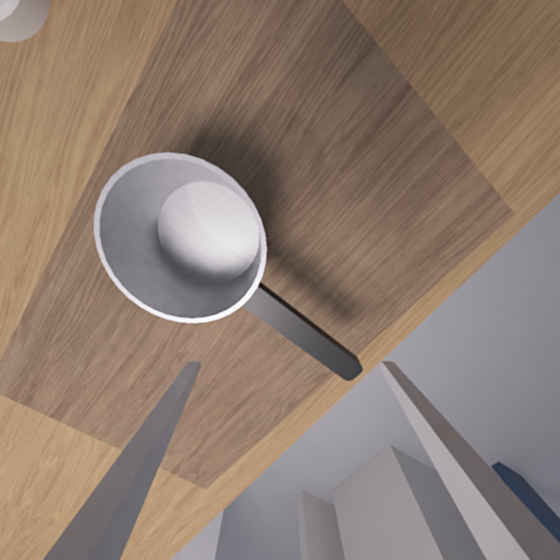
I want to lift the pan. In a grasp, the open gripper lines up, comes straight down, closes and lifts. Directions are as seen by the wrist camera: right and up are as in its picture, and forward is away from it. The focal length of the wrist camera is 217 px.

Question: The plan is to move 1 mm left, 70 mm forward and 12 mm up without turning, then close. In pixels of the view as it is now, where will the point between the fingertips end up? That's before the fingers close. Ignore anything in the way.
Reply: (286, 319)

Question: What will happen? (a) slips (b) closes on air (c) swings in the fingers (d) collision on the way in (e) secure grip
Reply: c

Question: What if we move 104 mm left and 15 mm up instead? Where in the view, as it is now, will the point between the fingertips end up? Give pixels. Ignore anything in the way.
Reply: (103, 335)

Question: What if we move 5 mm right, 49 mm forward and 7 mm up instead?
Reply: (294, 331)

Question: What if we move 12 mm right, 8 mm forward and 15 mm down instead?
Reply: (309, 383)

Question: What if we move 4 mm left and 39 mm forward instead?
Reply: (282, 343)
